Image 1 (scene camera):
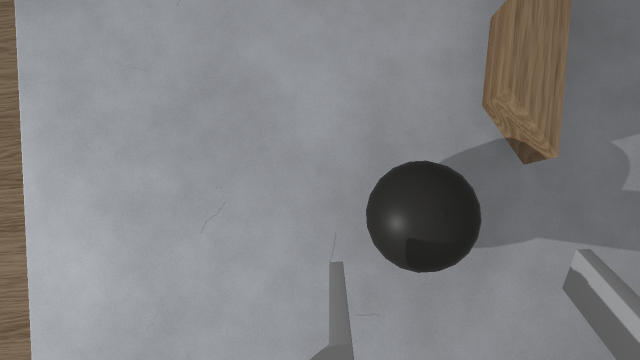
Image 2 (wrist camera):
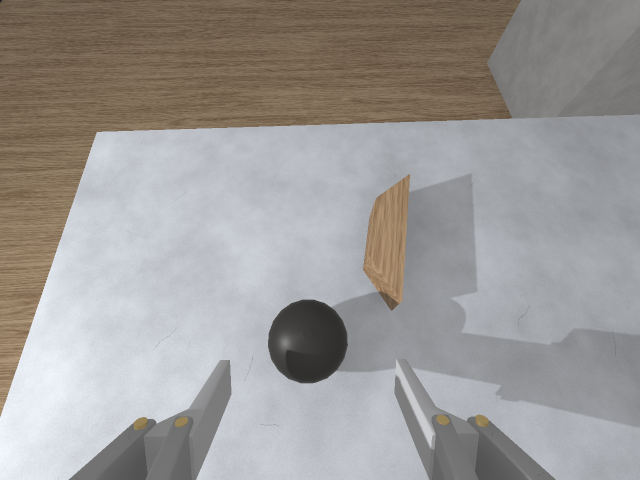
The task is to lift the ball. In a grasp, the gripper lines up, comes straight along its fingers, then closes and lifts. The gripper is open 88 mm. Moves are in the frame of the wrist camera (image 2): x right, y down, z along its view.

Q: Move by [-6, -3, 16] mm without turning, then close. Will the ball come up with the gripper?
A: No

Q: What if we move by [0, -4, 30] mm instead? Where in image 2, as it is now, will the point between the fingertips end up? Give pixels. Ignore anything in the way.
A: [314, 349]

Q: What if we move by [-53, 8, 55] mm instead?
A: [241, 353]

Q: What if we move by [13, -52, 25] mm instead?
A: [334, 274]

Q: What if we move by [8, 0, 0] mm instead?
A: [328, 377]

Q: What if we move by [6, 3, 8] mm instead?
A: [324, 376]

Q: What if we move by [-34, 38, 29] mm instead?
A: [260, 415]

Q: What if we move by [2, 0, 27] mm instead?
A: [317, 357]

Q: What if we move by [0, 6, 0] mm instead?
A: [313, 389]
